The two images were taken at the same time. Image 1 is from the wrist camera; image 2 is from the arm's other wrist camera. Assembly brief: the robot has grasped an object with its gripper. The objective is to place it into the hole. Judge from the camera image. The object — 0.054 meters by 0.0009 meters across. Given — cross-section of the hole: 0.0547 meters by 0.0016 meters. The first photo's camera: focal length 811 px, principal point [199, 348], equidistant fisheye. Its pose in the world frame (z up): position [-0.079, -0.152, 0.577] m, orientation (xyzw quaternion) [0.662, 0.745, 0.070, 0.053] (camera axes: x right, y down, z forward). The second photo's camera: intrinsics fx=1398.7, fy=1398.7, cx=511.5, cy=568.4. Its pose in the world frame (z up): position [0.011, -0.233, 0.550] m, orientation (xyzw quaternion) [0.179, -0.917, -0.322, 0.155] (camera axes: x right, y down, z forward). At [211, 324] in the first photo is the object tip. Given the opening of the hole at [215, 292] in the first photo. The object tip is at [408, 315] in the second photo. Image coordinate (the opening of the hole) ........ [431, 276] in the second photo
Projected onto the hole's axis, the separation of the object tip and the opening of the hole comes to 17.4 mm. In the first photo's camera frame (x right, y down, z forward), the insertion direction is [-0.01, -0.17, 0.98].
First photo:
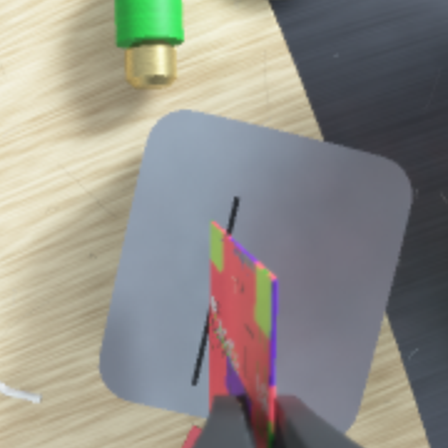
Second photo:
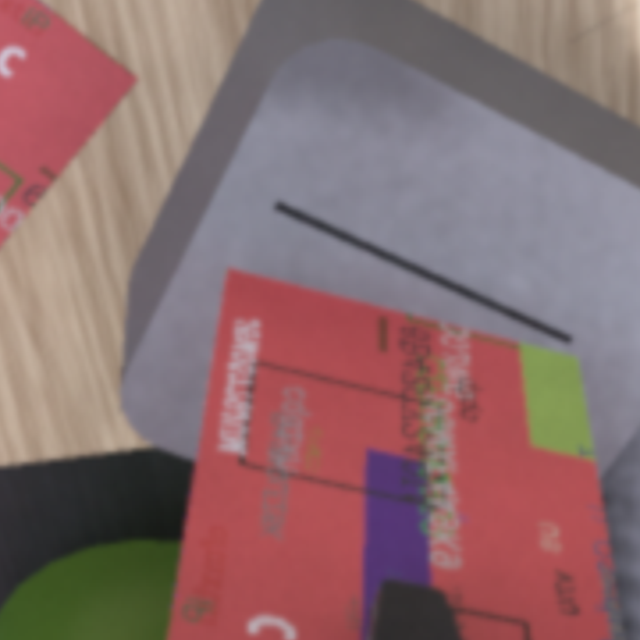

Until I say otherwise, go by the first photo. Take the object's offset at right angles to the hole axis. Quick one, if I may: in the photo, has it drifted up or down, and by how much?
Down, 6.5 mm
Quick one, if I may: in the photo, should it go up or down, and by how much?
Up, 6.5 mm
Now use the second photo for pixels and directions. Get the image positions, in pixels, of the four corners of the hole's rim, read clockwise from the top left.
[282, 202], [570, 335], [565, 343], [277, 211]
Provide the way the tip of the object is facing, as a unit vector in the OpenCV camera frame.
[-0.06, -0.69, 0.72]
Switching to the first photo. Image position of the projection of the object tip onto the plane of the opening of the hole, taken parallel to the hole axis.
[209, 315]
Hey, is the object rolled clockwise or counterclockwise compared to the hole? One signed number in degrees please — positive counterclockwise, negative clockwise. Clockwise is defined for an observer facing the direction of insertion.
+13
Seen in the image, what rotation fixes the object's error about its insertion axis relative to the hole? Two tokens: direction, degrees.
clockwise 13
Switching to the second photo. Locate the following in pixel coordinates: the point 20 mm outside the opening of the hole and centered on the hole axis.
[448, 342]
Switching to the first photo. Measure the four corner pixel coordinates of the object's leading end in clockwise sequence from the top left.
[210, 226], [213, 226], [212, 417], [208, 417]
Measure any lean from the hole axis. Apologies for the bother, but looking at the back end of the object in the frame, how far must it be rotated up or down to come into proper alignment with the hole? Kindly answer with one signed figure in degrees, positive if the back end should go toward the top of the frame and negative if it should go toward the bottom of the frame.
+5°
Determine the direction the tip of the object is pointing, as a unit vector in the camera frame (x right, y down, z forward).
[-0.09, -0.26, 0.96]
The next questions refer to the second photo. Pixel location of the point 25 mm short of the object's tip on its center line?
[409, 418]
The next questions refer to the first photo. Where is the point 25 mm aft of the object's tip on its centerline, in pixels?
[223, 349]
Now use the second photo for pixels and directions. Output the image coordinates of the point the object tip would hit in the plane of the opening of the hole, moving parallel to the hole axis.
[395, 259]
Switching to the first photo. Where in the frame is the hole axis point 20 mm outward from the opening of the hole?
[217, 300]
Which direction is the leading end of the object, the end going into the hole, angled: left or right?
left
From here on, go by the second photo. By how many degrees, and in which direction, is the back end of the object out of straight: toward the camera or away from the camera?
2°, away from the camera
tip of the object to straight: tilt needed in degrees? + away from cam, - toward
+2°
